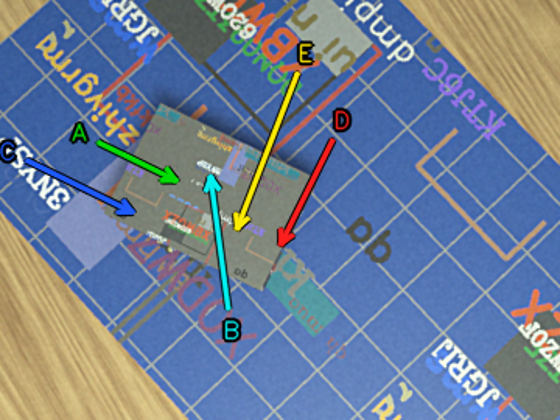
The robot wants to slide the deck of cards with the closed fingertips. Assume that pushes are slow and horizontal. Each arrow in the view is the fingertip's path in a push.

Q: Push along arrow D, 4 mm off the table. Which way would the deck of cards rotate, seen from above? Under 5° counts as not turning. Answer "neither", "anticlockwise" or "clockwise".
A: clockwise
